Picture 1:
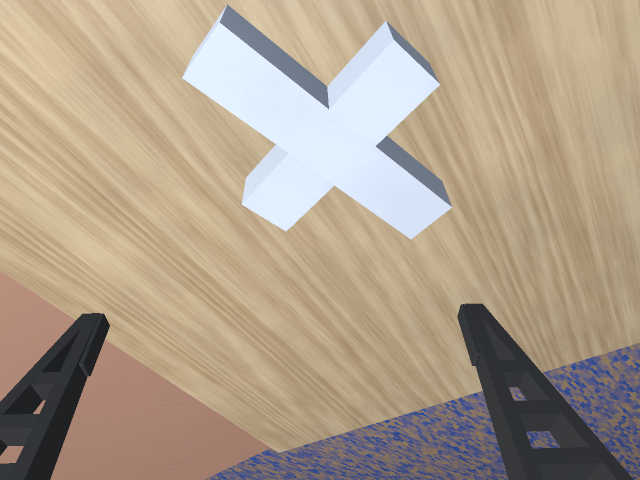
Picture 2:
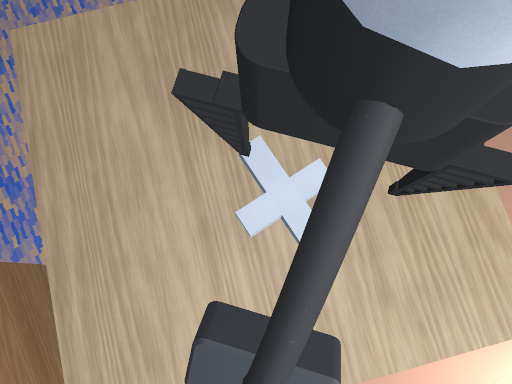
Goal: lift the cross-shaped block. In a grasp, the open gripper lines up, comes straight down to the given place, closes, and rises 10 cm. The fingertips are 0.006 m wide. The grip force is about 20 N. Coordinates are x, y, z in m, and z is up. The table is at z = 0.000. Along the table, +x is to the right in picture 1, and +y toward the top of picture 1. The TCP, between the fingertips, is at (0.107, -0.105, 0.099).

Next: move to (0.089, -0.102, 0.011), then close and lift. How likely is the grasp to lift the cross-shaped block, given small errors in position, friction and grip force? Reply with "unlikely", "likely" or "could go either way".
unlikely
